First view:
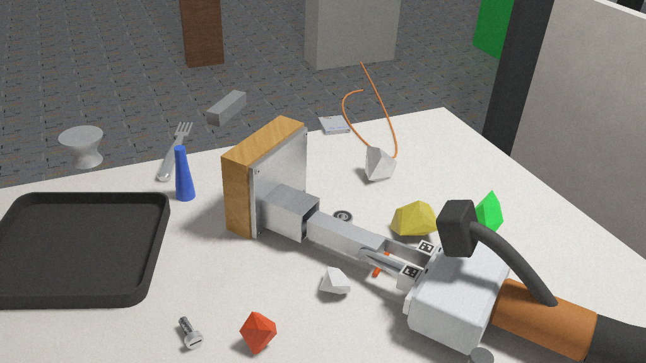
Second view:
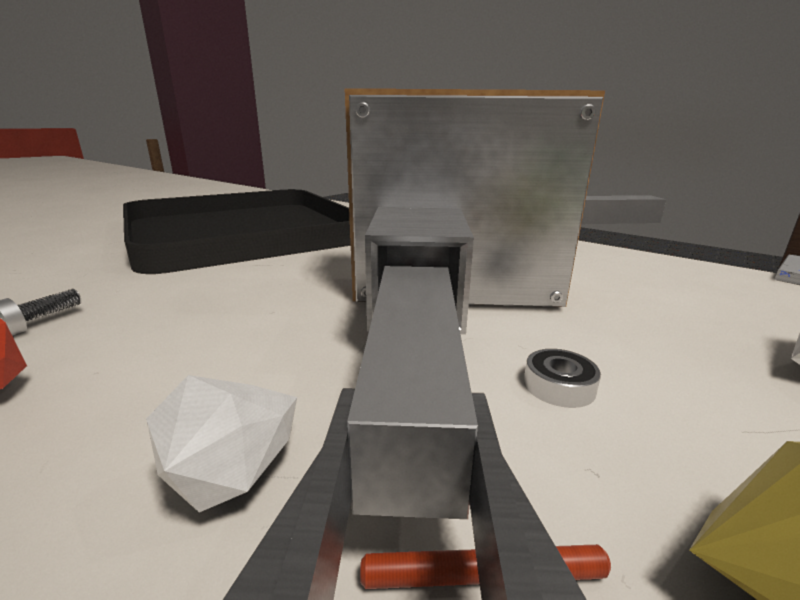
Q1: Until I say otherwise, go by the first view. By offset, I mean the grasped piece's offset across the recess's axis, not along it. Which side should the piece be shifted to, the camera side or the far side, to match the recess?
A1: The camera side, 1.2 mm.
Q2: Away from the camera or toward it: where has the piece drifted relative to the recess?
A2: Away from it
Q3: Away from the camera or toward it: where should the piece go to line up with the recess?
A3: Toward it
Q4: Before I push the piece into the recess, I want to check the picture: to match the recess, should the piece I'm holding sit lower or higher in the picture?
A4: higher
